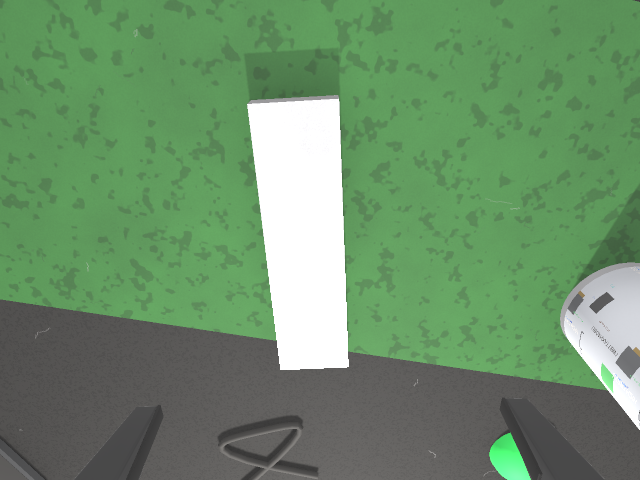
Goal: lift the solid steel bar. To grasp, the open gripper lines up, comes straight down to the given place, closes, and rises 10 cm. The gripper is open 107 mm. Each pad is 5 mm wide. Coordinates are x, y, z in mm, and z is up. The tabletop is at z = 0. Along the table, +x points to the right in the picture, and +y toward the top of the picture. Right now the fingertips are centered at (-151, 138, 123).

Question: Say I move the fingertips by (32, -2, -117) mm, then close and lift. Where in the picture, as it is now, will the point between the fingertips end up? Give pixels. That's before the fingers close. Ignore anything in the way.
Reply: (383, 246)

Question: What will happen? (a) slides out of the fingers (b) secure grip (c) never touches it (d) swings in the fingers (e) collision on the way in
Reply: e

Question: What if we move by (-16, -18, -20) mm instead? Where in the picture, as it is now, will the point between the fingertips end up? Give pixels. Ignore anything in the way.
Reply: (286, 399)

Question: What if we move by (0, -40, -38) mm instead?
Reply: (327, 406)

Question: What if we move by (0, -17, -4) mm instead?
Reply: (329, 432)

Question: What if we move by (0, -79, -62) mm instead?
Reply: (326, 422)

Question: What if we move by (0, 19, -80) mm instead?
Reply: (327, 241)

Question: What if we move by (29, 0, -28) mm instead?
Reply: (406, 348)
